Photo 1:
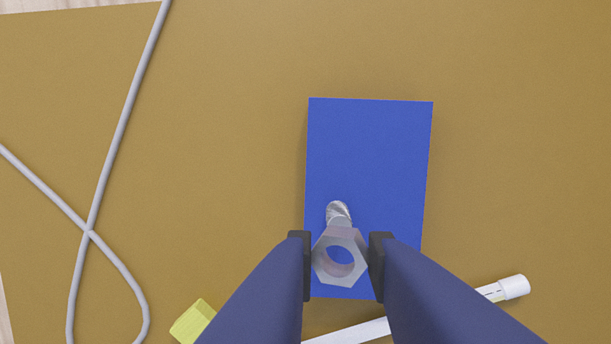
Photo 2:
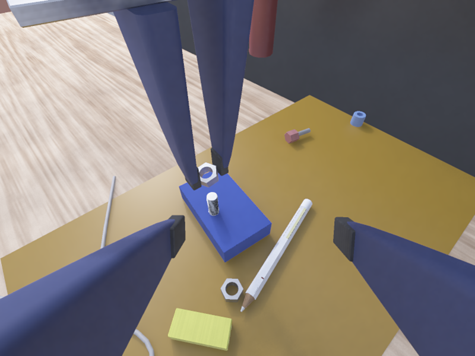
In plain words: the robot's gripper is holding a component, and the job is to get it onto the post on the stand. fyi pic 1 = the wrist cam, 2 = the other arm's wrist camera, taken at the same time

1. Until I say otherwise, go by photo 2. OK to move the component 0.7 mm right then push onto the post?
Not yet. Tilt the component's tail end 10° right and 12° away from the camera, pivoting on its leading end. Then make that move, and slide it straight on.
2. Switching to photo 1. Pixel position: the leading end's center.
(342, 249)
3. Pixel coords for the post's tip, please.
(339, 227)
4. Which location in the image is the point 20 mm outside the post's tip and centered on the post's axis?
(343, 245)
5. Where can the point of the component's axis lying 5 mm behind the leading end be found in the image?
(339, 256)
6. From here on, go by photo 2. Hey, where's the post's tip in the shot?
(211, 196)
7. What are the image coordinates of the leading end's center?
(208, 177)
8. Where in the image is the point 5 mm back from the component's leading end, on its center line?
(207, 174)
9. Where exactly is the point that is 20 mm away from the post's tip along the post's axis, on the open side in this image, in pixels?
(209, 181)
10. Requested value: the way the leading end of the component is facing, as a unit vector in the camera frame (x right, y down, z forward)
[0.14, 0.46, 0.88]
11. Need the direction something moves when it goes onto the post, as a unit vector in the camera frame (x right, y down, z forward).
[0.01, 0.66, 0.75]
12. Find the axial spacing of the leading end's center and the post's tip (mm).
24.8 mm
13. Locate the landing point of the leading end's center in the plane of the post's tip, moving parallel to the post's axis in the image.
(211, 196)
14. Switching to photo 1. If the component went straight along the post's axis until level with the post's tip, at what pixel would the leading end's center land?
(338, 226)
